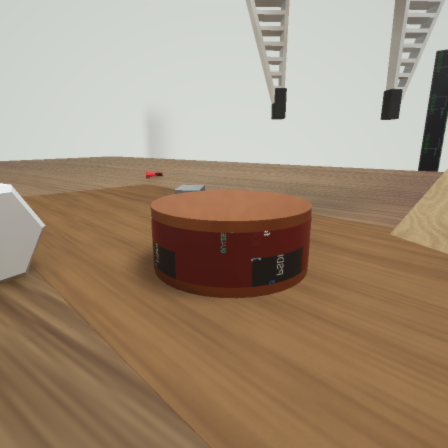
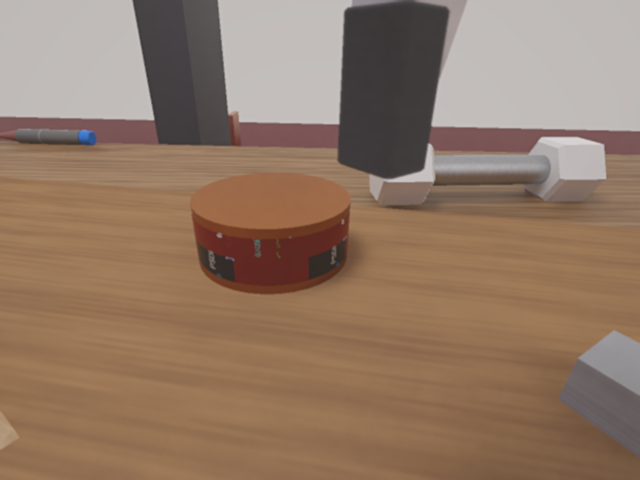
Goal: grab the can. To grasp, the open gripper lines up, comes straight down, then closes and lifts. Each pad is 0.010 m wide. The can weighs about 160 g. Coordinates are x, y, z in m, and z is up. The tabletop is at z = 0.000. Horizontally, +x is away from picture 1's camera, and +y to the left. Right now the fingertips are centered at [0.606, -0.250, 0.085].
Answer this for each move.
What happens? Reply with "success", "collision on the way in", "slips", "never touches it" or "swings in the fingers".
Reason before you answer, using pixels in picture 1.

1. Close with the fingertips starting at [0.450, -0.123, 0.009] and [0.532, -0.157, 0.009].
Open fingertips: [155, 273] and [227, 226]
Their height above the table: 0.009 m
Way in: clear.
The fingers overlap it by 0.026 m from their tips.
Width at the pads: 0.079 m
Once gripped, the pads press on it about 20° from head-on.
Weight: about 160 g
Center of mass: [230, 232], 0.018 m horizontally from the middle of where it's gripped
The pads can hold that.
Answer: success
